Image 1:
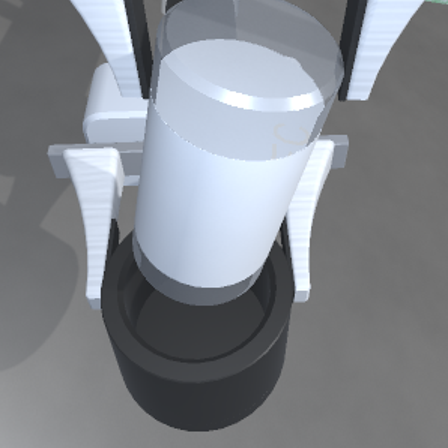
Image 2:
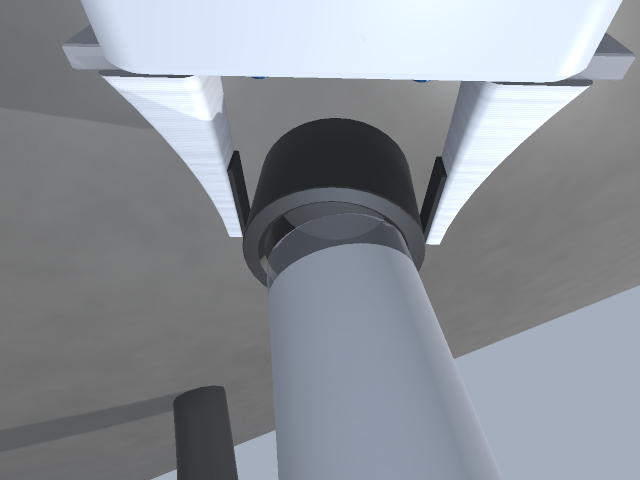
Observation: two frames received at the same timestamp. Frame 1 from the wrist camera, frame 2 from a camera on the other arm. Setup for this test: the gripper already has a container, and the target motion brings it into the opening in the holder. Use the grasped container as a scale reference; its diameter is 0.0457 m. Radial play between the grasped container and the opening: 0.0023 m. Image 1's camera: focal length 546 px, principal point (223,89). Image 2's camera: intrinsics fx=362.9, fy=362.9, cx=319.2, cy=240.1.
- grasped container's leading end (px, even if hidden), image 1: (198,244)
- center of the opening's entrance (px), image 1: (196,281)
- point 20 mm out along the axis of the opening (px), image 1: (193,248)
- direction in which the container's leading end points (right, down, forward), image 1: [-0.17, 0.73, 0.66]
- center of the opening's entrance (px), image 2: (332,258)
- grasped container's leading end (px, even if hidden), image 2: (336,260)
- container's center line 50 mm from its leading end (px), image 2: (372,421)
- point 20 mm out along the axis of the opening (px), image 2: (331,305)
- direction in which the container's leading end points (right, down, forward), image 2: [-0.14, -0.73, 0.67]
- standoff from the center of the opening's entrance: 8.4 mm
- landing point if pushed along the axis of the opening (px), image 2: (336,242)
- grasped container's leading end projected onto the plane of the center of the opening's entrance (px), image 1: (200,258)
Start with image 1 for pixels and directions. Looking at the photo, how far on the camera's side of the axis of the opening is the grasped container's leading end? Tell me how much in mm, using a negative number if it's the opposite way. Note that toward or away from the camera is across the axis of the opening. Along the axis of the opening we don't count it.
-8.8
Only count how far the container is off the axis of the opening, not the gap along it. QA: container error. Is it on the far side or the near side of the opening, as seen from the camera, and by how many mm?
Far side, 8.8 mm
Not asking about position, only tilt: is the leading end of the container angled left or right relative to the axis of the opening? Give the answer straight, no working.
left
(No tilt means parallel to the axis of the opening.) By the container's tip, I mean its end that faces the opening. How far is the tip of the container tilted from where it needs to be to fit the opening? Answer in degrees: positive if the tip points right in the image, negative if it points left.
-11°
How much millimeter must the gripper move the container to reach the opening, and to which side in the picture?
1.8 mm to the left
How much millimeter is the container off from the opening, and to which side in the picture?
1.8 mm to the right
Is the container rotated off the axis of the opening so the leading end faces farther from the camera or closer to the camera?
farther
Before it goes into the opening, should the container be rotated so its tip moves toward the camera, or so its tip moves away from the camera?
It should be rotated so its tip moves toward the camera.
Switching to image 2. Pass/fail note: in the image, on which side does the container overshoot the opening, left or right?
Right
